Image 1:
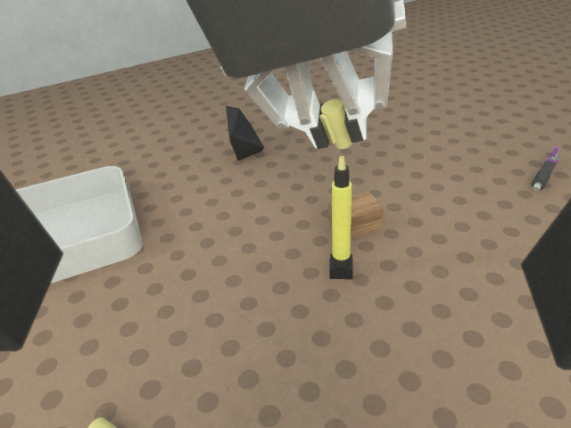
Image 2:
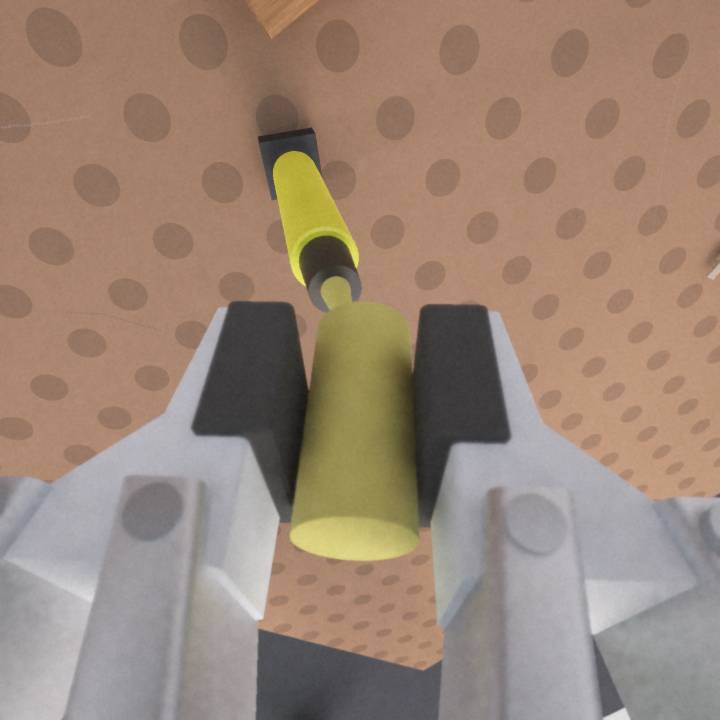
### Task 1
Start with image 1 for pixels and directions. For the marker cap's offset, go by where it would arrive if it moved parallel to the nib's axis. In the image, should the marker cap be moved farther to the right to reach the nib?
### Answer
No
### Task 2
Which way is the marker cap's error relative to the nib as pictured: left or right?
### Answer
Right
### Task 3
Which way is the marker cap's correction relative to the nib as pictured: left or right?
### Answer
Left
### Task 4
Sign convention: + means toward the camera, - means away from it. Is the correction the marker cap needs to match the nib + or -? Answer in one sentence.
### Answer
The correction is +.
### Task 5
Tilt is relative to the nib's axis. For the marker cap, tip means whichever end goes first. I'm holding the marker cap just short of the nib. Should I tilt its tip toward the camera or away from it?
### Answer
Toward the camera.
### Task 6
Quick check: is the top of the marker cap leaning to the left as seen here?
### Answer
Yes.
